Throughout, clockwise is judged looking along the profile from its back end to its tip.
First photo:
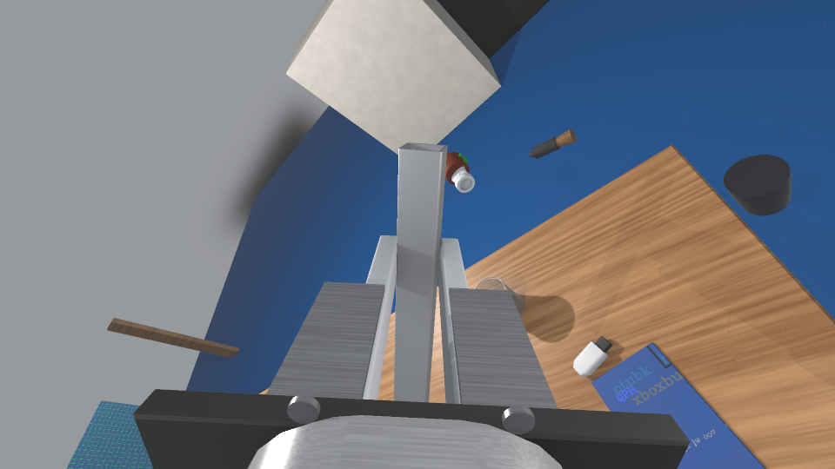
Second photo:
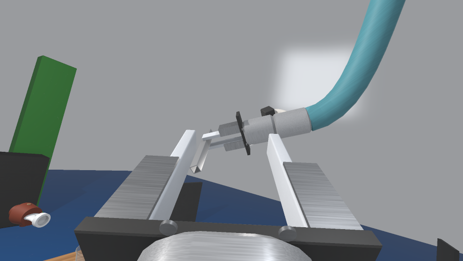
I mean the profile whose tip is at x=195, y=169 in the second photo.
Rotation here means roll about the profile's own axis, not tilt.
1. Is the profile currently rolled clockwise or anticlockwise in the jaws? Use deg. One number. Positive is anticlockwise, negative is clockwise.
-9
